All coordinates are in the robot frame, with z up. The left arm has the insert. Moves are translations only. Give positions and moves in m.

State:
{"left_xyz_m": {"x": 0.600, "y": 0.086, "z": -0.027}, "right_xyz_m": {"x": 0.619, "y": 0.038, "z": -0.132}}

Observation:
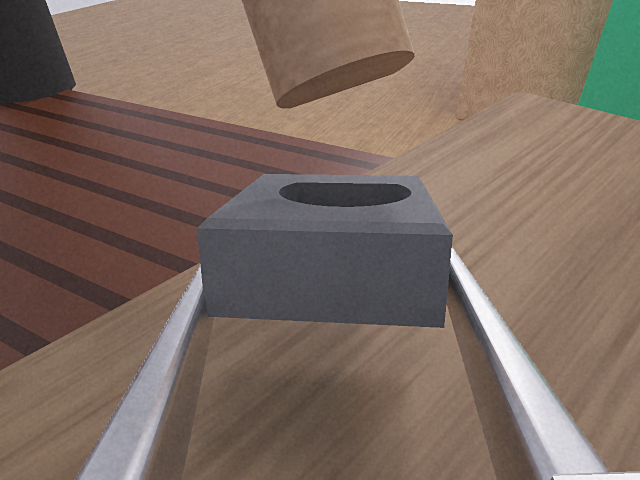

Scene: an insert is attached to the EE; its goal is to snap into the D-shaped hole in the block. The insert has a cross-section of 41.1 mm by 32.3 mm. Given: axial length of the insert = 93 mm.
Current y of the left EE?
0.086 m
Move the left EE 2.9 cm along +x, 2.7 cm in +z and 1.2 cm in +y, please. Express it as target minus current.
{"x": 0.029, "y": 0.012, "z": 0.027}
